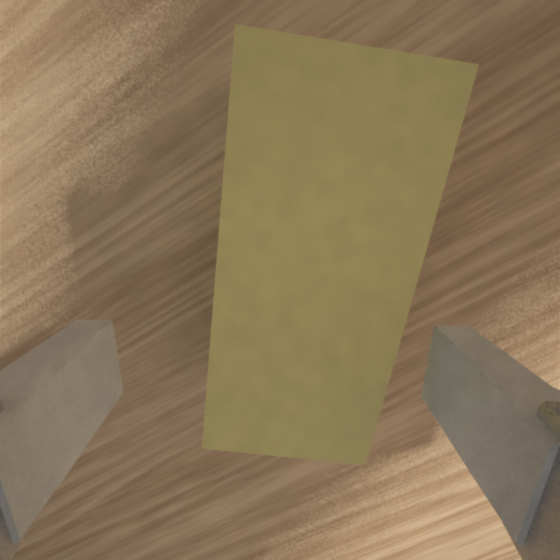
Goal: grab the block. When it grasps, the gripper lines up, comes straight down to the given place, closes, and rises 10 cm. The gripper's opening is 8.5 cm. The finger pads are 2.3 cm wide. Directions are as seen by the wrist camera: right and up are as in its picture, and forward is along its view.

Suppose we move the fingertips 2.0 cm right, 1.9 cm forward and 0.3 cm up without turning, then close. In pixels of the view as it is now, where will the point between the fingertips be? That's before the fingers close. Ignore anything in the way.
(335, 336)

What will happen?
It's held firmly, and lifts cleanly.

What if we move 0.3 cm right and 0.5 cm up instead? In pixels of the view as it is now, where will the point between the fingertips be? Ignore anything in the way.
(284, 342)
